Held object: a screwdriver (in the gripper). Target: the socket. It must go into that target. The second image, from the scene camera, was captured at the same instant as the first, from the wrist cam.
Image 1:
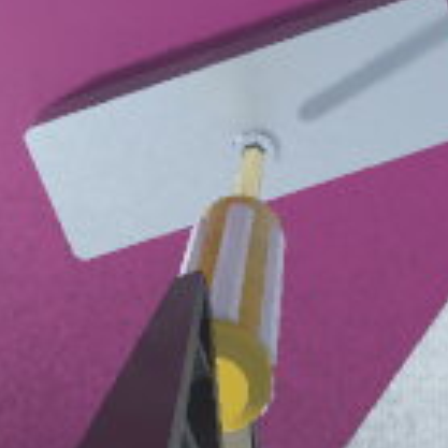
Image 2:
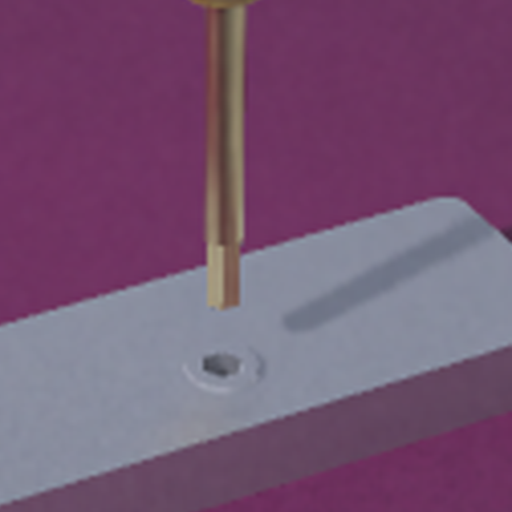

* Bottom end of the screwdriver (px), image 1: (253, 157)
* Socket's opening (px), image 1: (253, 153)
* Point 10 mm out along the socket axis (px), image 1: (253, 170)
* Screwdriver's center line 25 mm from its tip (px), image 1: (246, 195)
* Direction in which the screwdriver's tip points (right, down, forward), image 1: [0.08, -0.19, 0.98]
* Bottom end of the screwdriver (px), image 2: (223, 301)
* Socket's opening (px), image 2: (222, 364)
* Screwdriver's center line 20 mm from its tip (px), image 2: (224, 169)
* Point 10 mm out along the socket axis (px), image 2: (227, 304)
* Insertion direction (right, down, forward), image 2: [0.05, 0.73, 0.68]
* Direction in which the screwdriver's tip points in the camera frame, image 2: [0.10, 0.78, 0.62]
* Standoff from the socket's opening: 8.7 mm
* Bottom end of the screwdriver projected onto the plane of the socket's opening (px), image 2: (218, 353)
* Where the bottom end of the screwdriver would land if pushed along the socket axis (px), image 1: (253, 143)
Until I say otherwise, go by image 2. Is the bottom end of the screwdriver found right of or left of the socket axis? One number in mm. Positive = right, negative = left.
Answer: -0.6
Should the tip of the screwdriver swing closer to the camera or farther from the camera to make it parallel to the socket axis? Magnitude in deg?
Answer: 4 deg farther
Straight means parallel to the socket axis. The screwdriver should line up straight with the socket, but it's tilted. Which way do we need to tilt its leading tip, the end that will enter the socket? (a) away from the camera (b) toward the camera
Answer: a
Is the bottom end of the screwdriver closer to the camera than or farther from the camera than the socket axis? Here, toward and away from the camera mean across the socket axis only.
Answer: Farther
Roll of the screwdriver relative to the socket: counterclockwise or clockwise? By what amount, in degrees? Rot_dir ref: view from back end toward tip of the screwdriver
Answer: Hard to tell from this view: probably between 32 deg clockwise and 5 deg counterclockwise. I'd look again from closer, or from another side.
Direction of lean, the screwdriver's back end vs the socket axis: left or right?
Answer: Left
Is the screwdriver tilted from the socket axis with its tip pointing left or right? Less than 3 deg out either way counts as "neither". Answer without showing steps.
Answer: Right
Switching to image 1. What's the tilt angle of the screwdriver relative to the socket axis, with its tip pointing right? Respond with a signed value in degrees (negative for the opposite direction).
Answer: 3
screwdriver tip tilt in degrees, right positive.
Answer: 3
